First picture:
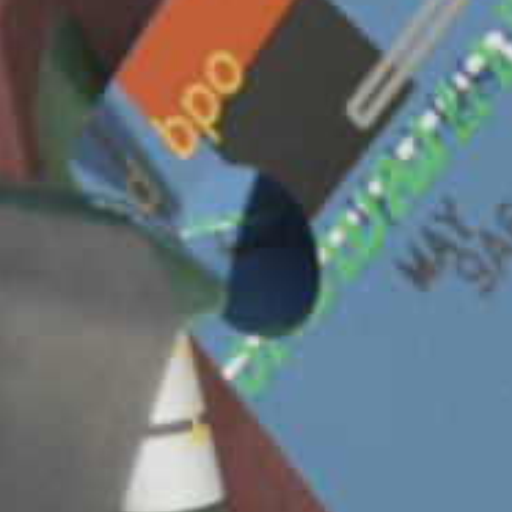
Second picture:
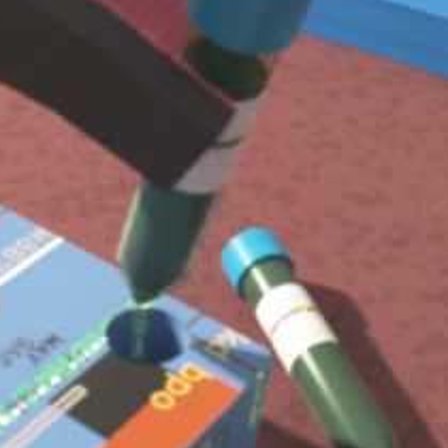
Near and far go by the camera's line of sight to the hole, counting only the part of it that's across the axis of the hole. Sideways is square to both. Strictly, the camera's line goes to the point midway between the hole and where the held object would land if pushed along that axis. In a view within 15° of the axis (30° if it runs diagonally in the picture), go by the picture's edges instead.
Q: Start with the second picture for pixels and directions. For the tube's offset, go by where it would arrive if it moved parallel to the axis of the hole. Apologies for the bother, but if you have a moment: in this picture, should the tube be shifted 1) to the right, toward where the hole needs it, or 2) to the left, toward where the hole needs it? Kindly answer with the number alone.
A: 1
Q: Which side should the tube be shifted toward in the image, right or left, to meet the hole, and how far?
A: Right, 2.1 mm
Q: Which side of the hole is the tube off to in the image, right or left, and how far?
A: Left, 2.1 mm
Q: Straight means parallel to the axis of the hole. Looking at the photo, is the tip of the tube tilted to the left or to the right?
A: To the left.
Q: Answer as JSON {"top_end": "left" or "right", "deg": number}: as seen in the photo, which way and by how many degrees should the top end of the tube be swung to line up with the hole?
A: {"top_end": "left", "deg": 9}
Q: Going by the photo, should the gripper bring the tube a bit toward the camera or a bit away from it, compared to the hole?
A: A bit toward the camera, 3.1 mm.
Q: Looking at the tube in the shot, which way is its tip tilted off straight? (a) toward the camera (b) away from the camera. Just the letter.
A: b
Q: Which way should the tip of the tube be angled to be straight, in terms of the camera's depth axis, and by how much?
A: Toward the camera, 15°
